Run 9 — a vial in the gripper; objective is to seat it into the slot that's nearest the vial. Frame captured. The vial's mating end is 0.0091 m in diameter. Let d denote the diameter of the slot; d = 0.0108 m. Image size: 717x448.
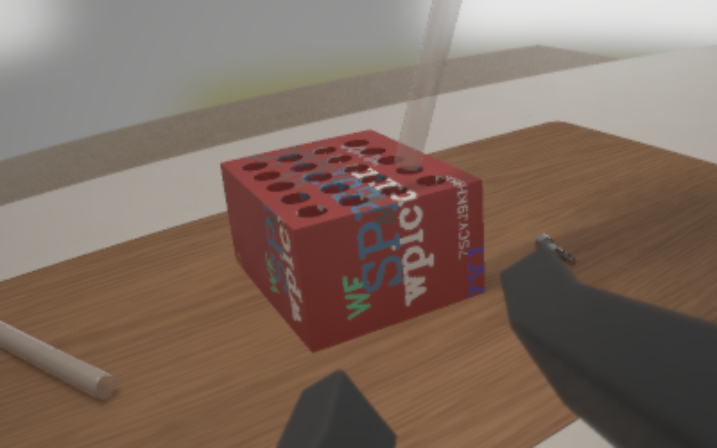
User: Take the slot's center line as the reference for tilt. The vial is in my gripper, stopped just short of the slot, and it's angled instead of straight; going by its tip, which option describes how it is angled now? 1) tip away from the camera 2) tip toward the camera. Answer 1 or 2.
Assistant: 1
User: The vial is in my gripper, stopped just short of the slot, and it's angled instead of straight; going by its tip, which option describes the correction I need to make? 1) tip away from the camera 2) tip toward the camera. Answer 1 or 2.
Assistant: 2
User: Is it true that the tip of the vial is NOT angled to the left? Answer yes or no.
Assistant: no
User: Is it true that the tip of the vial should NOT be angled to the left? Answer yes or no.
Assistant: yes
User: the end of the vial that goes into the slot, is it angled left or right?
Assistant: left
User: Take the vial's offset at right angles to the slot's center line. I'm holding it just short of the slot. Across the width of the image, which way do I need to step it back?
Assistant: To the left.
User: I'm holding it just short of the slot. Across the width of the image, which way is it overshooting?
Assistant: To the right.
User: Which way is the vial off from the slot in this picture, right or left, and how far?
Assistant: Right, 5.2 mm
